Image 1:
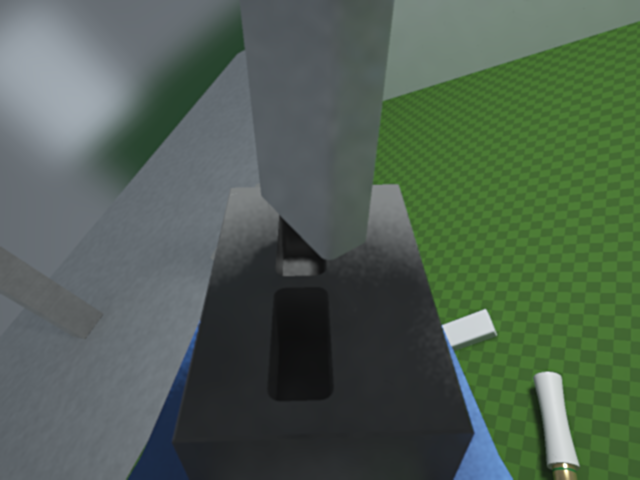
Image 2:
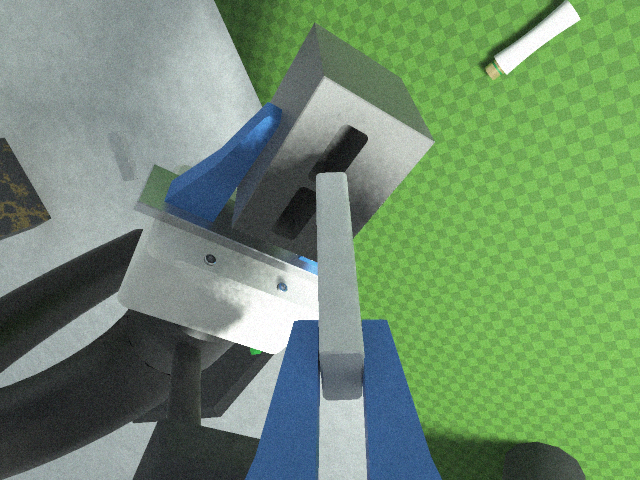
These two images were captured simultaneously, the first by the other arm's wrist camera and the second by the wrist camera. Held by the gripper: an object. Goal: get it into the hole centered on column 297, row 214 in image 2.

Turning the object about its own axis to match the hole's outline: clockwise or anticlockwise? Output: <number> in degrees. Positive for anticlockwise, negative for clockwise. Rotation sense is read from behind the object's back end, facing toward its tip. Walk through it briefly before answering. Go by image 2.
Across its tip, its midline runs from (318, 200) to (345, 199)
Matched to the hole, that would run from (320, 194) to (342, 205)
So it's rolled about 34° anticlockwise
Final answer: -34
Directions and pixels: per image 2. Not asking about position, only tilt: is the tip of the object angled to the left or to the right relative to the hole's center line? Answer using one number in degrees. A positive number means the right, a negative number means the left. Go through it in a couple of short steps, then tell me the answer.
Tip at (331, 200)
50 mm back along its center line: (340, 341)
If it were straight, that would be at (349, 330)
The difference has a component of 9.4 px to the left
At about 4.41 px/mm, that's 9.4 / 4.41 = 2.1 mm
Its back end leans asin(2.1 / 50) = 2° that way, so its tip points to the right
Final answer: 2
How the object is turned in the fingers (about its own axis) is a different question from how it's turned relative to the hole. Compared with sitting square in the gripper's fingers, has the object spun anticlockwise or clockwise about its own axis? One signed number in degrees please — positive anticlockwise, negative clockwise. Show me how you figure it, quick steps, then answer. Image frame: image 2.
Across its tip, its midline runs from (318, 200) to (345, 199)
Square in the fingers, that would run from (318, 200) to (345, 199)
So it's rolled about 0°
Final answer: 0
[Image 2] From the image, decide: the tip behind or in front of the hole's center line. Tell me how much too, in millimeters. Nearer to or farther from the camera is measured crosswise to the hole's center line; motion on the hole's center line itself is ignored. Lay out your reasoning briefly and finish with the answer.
Image 2: tip at (331, 200), hole at (297, 214)
Image 1: tip at (310, 216), hole at (300, 337)
Let g be the gap along the axis, d the offset away from image 2's camera, and s the offset to the right in image 2
s ≈ 11.8 mm
In image 2 it looks -4.2 mm out along the axis: 0.61 g + 0.79 d - 0.05 s = -4.2
In image 1 it looks 20.9 mm out along the axis: 0.61 g - 0.67 d + 0.42 s = 20.9
Solving: g = 11.4 mm, d = -13.4 mm
Final answer: In front, 13.4 mm
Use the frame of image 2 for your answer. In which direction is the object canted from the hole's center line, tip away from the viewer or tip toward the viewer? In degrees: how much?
Toward, 5°
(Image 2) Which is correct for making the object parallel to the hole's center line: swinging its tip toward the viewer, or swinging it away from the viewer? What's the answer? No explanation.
Away
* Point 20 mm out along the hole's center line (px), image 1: (295, 244)
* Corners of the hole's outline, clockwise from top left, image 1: (274, 288), (327, 286), (334, 399), (266, 401)
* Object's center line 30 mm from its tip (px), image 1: (309, 45)
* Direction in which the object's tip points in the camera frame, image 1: [-0.01, 0.71, 0.71]
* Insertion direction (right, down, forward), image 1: [0.00, 0.77, 0.64]
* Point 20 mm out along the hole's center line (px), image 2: (298, 253)
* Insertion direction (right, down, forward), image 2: [-0.06, -0.65, 0.76]
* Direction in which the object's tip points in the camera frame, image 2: [-0.02, -0.71, 0.70]
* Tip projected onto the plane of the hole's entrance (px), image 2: (329, 179)
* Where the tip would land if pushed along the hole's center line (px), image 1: (311, 263)
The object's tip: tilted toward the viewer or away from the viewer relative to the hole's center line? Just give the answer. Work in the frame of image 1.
Away
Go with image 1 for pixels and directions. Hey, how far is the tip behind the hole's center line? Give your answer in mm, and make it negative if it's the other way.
17.6
